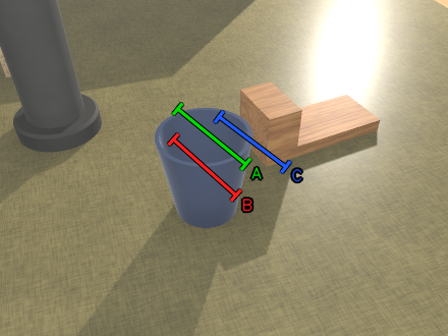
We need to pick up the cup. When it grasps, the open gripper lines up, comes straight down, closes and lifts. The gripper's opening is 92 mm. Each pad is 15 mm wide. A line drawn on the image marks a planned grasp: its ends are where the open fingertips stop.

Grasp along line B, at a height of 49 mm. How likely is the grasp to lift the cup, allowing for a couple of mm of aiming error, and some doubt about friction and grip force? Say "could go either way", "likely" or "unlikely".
likely
